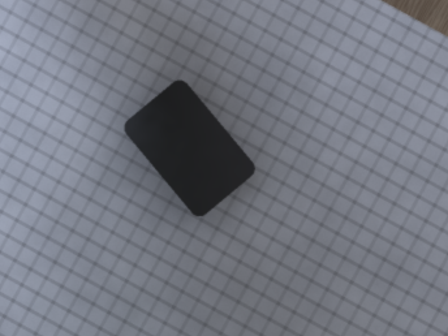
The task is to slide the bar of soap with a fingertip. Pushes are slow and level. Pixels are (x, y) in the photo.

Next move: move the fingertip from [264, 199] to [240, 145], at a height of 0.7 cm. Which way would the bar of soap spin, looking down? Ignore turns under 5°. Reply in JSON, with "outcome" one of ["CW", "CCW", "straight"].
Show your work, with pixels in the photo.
In the photo, it goes mostly up.
The center of mass is at [190, 149].
The push's line passes right of the center of mass.
Pushing up, right of the center of mass, turns it counterclockwise.
Answer: {"outcome": "CCW"}
